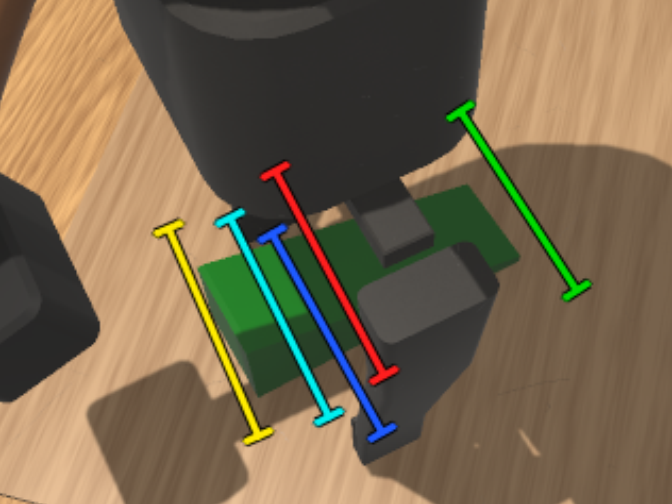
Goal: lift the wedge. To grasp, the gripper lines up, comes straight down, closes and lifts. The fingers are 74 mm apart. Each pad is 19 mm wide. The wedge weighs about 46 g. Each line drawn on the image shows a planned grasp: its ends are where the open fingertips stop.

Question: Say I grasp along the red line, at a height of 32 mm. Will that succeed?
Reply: No
